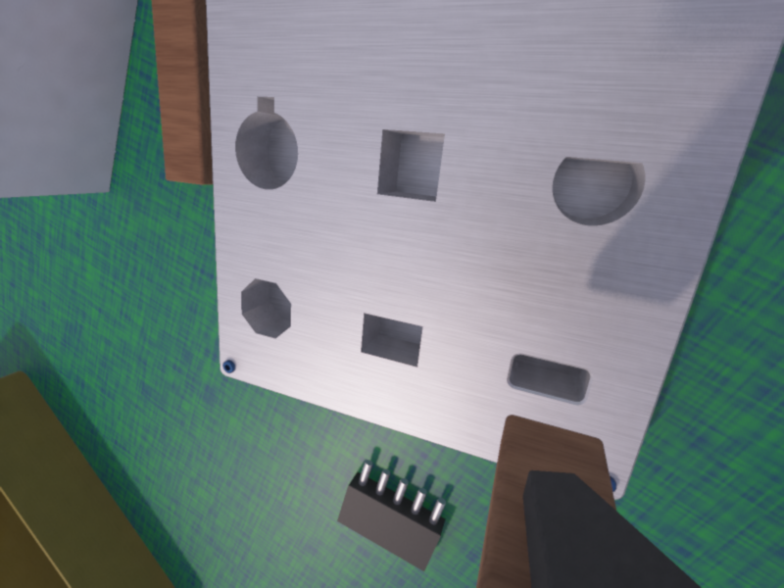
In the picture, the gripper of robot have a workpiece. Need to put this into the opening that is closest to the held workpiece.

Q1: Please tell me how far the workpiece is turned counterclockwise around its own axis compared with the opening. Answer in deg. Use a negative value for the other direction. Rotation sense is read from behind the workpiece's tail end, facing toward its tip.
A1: 0
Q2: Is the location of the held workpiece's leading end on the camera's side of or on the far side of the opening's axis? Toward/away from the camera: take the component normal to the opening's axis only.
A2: camera's side
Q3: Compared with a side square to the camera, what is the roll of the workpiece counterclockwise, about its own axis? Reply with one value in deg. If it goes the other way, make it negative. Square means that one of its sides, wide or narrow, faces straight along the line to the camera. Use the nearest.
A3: -12
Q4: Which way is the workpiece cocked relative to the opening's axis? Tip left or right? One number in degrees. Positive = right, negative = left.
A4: 0
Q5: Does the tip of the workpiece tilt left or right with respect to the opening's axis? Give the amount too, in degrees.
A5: 0°
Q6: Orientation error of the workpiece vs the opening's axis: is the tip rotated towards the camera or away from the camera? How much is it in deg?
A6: towards, 1°
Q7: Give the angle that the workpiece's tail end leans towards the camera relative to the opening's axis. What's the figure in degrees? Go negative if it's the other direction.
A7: -1
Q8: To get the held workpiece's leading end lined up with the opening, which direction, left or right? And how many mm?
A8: 0 mm
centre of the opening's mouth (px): (548, 378)
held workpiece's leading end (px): (549, 442)
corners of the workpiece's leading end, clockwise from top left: (506, 411), (605, 438), (593, 475), (499, 446)
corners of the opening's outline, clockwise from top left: (514, 353), (592, 372), (583, 404), (507, 385)
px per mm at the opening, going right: 3.8
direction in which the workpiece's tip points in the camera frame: [0.36, -0.29, 0.89]
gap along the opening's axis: 32 mm
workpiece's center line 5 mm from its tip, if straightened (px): (549, 457)
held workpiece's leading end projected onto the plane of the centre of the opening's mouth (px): (549, 376)
